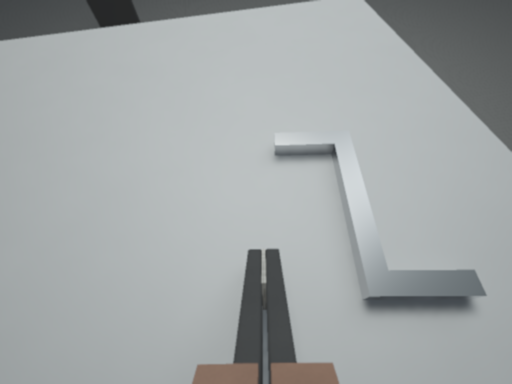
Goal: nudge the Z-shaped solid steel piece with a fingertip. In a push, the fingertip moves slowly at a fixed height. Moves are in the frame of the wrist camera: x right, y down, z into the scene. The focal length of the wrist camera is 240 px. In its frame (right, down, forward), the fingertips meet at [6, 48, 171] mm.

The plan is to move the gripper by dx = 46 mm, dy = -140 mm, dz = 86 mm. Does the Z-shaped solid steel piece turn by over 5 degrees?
Yes.
